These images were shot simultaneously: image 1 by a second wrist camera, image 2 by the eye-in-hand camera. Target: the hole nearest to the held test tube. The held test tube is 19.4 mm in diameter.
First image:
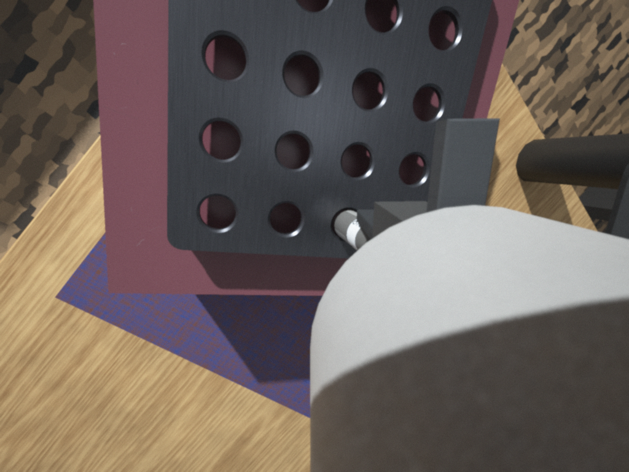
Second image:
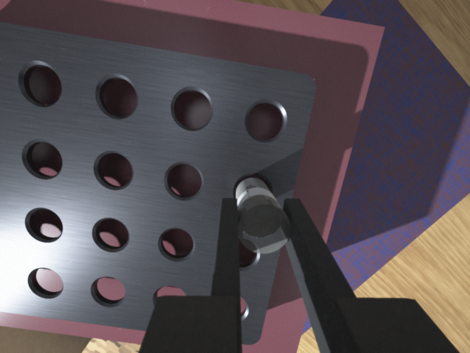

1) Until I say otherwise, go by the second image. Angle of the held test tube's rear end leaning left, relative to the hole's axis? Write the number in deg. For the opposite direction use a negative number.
0

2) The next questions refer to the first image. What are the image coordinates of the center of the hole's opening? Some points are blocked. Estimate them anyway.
(347, 224)

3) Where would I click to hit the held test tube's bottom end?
(347, 224)

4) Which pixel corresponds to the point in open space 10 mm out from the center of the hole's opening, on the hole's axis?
(352, 228)

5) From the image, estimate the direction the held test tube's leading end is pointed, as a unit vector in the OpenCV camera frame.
[-0.23, -0.27, 0.94]

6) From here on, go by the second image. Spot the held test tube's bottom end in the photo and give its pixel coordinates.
(251, 193)

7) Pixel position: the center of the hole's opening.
(252, 192)

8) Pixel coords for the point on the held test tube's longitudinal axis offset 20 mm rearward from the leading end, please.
(255, 204)

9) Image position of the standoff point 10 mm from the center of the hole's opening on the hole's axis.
(254, 197)

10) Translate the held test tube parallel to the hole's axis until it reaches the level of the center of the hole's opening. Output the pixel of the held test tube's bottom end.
(251, 192)

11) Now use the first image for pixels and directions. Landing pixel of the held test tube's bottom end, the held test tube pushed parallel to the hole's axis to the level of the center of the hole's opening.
(347, 223)
